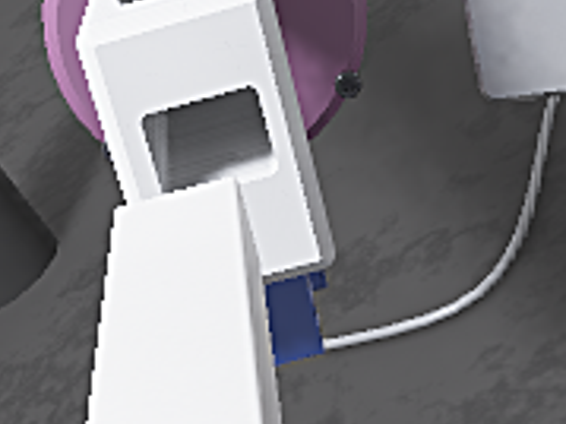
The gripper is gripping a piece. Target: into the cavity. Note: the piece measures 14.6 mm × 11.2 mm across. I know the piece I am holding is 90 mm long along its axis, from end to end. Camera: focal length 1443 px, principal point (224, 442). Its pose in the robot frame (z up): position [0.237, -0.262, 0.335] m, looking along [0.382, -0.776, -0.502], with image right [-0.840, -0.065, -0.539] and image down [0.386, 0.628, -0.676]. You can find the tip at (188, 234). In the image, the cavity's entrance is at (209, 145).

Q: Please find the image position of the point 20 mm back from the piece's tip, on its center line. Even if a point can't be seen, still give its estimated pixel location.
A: (188, 298)

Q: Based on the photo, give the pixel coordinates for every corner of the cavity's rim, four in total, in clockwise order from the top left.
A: (138, 116), (255, 83), (279, 173), (165, 204)

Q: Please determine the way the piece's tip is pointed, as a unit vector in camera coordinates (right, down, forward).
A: [-0.03, -0.46, 0.89]

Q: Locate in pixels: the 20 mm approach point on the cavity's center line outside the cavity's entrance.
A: (212, 192)

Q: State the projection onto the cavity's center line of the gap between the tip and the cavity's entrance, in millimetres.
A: 22.7

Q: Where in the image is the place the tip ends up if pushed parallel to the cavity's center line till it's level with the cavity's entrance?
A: (187, 176)

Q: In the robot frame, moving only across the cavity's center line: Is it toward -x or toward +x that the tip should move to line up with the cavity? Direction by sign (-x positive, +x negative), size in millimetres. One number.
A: 4.6

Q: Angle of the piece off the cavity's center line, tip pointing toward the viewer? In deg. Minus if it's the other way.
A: 0

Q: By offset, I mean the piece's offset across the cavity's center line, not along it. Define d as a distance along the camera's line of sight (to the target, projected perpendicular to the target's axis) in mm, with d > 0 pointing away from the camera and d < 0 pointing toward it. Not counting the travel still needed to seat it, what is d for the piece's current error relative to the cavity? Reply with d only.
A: 4.1

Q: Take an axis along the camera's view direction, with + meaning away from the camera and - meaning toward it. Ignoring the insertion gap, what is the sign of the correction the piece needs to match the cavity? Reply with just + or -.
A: -

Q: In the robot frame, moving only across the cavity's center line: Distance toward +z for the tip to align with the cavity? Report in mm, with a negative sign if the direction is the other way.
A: 1.9

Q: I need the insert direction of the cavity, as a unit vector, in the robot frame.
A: [0.18, -0.98, -0.12]

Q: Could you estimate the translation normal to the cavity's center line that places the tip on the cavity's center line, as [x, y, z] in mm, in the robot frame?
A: [-4.6, -1.1, 1.9]

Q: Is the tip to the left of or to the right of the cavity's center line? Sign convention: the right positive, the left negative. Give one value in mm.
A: -3.0

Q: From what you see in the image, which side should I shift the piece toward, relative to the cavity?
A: The right
